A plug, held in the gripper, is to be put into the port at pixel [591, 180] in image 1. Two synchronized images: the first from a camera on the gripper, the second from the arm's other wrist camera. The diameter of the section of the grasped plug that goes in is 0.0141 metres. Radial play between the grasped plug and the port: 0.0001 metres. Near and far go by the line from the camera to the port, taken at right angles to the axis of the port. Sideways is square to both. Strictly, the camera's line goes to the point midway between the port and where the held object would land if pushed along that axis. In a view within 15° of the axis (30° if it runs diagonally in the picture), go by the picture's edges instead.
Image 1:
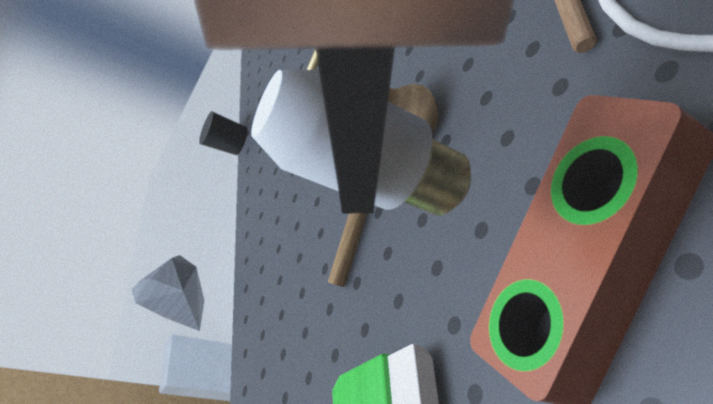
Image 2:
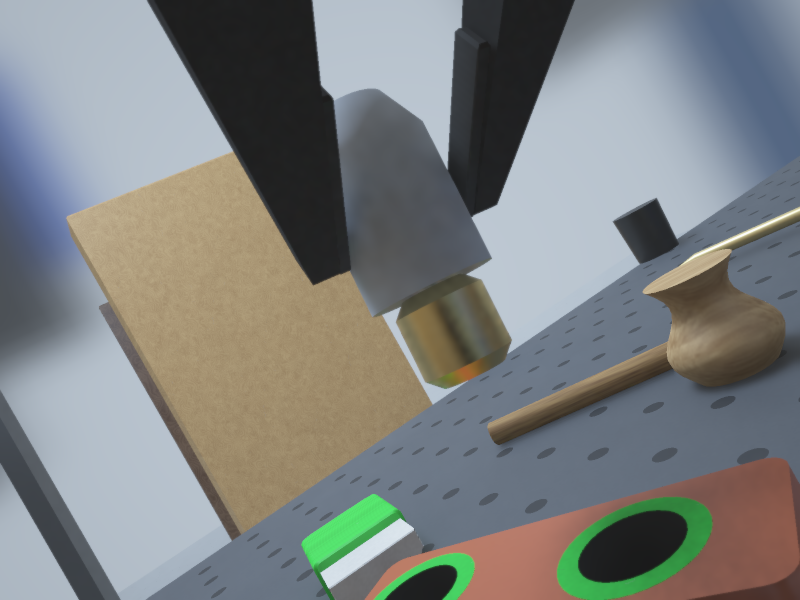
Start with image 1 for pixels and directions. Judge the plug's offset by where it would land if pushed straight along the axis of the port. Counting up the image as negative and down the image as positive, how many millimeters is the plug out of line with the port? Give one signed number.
+14 mm

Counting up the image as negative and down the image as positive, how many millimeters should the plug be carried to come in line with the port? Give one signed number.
-14 mm

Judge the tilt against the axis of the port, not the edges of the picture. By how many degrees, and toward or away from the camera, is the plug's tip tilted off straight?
5 degrees, toward the camera.

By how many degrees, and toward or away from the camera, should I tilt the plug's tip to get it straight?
5 degrees, away from the camera.

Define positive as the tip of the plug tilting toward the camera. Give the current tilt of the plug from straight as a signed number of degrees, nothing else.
5

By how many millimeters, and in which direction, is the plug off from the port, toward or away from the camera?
9 mm away from the camera

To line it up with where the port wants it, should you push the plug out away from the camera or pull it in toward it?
Pull in
